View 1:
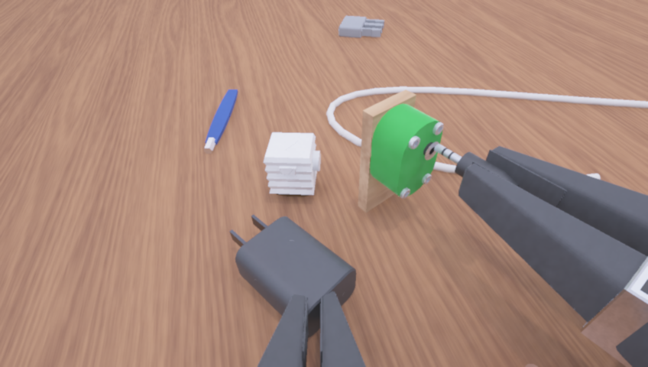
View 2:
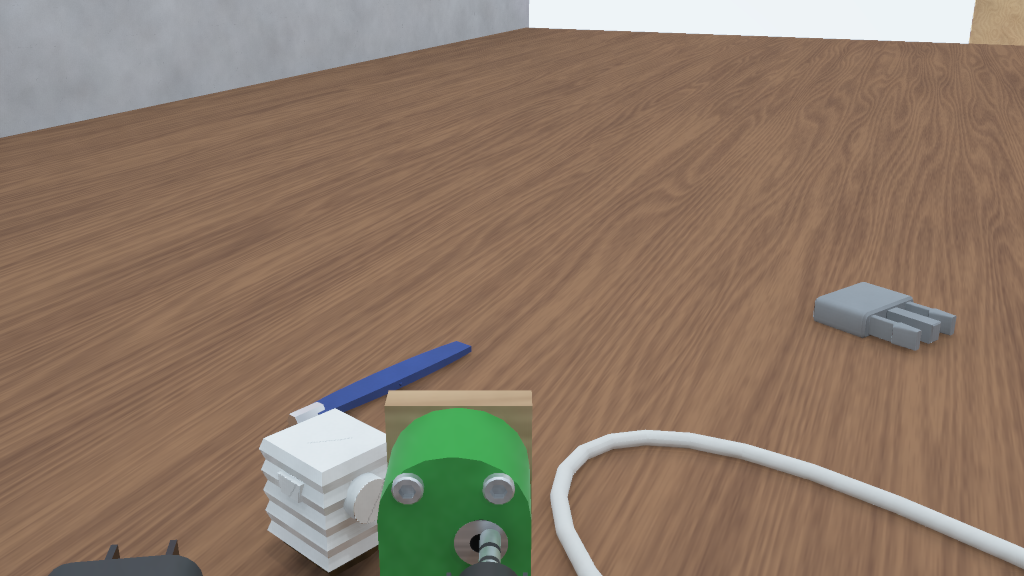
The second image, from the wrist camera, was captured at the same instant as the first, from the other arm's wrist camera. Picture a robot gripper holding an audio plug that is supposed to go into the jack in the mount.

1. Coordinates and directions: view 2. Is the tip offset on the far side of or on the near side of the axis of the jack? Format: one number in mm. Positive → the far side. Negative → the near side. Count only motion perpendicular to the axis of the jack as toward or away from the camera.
-1.9
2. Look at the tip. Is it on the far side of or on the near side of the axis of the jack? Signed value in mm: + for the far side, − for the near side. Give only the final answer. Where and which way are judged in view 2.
-1.9
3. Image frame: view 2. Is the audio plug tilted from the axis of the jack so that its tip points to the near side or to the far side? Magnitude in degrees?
0°
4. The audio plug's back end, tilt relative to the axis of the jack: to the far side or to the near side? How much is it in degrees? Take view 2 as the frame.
0°
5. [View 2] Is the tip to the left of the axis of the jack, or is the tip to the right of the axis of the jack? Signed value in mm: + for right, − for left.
1.5
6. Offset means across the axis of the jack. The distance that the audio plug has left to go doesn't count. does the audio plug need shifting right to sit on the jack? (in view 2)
no
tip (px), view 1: [436, 146]
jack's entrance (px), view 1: [431, 150]
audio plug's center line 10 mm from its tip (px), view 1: [455, 158]
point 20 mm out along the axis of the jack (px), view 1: [471, 174]
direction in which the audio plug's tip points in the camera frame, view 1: [-0.62, -0.53, 0.58]
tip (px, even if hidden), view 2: [490, 536]
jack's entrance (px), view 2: [481, 543]
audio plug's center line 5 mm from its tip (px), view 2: [489, 554]
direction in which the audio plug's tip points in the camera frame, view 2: [0.00, -0.35, 0.94]
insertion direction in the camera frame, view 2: [0.00, -0.34, 0.94]
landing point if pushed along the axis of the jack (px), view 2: [490, 534]
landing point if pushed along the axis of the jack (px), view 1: [435, 146]
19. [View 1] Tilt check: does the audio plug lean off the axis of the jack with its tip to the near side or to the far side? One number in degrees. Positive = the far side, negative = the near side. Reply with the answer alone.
0
